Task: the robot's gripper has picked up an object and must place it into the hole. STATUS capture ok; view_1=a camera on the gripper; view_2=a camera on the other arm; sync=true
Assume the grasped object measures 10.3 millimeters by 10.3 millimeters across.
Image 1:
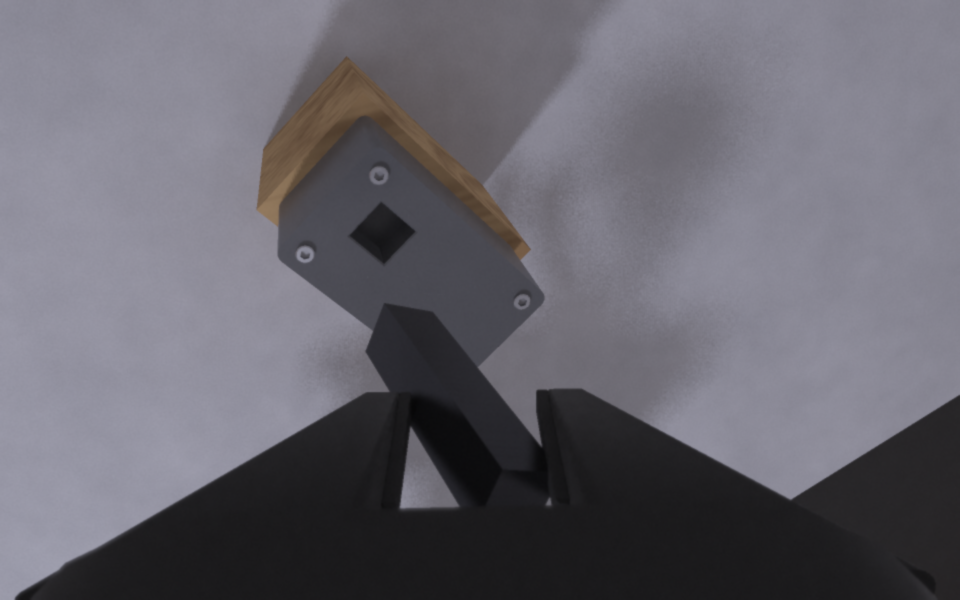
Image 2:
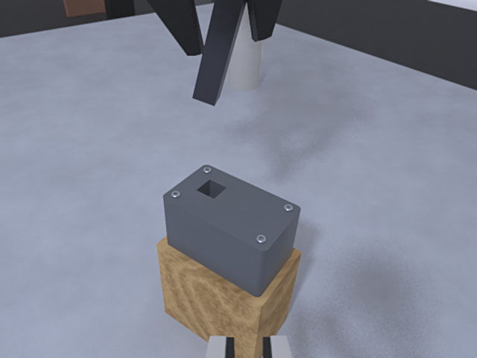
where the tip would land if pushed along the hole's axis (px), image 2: (206, 188)
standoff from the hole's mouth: 53 mm
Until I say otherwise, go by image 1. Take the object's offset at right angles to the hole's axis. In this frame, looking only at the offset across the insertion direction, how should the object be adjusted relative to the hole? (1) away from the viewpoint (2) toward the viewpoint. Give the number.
1
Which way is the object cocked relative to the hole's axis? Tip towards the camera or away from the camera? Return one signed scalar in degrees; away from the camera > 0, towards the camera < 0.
-6.9
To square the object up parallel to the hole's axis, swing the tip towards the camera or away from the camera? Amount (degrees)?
away, 6.9 degrees
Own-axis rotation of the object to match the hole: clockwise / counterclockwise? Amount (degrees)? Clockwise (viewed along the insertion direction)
clockwise, 22.7 degrees
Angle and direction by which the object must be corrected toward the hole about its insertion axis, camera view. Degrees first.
22.7° clockwise
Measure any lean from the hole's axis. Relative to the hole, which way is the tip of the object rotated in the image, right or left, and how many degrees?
Left, 11.5 degrees
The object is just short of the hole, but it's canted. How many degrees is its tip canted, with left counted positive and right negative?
+11.5°
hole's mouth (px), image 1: (382, 234)
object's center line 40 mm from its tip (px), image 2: (229, 6)
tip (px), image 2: (206, 97)
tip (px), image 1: (399, 331)
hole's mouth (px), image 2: (211, 188)
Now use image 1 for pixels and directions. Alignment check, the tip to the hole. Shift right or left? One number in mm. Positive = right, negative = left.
2
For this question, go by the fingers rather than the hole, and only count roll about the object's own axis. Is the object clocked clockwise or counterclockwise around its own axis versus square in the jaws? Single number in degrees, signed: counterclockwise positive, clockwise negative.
-25.2
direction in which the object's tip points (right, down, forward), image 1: [-0.43, -0.46, 0.78]
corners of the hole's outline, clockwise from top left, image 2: (196, 189), (209, 178), (226, 187), (213, 198)
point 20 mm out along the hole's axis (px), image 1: (392, 265)
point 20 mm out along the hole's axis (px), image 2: (211, 157)
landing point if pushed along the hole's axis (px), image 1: (372, 233)
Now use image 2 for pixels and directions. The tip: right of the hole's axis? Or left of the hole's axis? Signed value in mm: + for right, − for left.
-3
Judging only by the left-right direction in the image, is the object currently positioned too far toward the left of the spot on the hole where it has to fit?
Yes
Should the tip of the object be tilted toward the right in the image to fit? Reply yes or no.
yes
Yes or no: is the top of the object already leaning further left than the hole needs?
no
